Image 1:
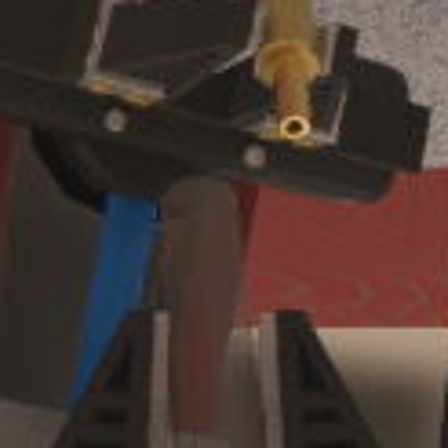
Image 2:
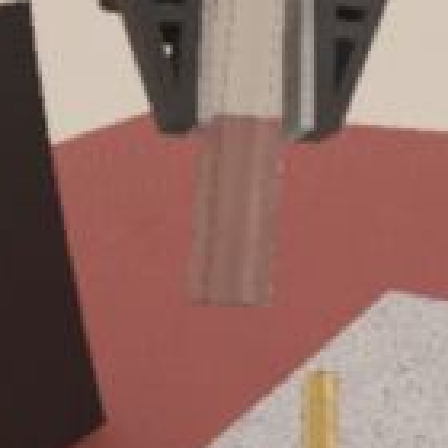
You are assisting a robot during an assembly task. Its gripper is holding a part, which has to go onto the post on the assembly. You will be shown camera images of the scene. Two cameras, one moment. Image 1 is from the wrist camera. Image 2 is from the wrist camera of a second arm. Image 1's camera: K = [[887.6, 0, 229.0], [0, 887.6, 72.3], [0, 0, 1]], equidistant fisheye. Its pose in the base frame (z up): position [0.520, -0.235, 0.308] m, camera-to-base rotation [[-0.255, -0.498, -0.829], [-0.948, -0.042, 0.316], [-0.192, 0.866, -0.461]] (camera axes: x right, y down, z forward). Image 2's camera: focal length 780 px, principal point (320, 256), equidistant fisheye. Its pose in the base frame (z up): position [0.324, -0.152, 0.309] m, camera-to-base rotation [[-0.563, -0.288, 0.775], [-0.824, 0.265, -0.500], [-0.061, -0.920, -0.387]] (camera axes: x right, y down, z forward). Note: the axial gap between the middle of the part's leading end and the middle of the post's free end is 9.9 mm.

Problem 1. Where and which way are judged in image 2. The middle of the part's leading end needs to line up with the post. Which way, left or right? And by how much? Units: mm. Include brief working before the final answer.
Leading end at (228, 304), post at (319, 372)
Gap along the axis ≈ 9.9 mm
Pushed straight on, it lands at (229, 380)
Its miss has a component of 90.8 px left
Scale that way ≈ 7.43 px/mm
Offset = 90.8 / 7.43 = 12.2 mm
Answer: 12.2 mm right
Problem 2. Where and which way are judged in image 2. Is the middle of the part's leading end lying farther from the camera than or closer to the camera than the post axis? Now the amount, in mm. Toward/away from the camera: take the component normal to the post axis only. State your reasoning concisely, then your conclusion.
Image 2: leading end at (228, 304), post at (319, 372)
Image 1: leading end at (199, 199), post at (294, 127)
Let g be the gap along the axis, d the offset away from image 2's camera, and s the offset to the right in image 2
s ≈ -12.2 mm
In image 2 it looks 8.7 mm out along the axis: 0.99 g + 0.11 d + 0.01 s = 8.7
In image 1 it looks 9.1 mm out along the axis: 0.69 g - 0.66 d + 0.3 s = 9.1
Solving: g = 9.9 mm, d = -9.0 mm
Answer: 9.0 mm closer
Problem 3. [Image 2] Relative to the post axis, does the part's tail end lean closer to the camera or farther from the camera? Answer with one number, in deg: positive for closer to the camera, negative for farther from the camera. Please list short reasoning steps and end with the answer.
If it were straight, the part would be seen about 88° from end-on
It's seen about 88° from end-on
Its tail end leans 88 - 88 = 0°
Answer: 0
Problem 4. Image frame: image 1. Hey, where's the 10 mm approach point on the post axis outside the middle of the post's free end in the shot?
(298, 175)
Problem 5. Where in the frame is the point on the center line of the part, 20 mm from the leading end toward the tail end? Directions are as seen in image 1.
(208, 313)
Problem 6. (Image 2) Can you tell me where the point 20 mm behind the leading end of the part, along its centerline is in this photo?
(241, 150)
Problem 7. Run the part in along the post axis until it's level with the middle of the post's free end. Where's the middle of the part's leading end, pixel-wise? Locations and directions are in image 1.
(199, 151)
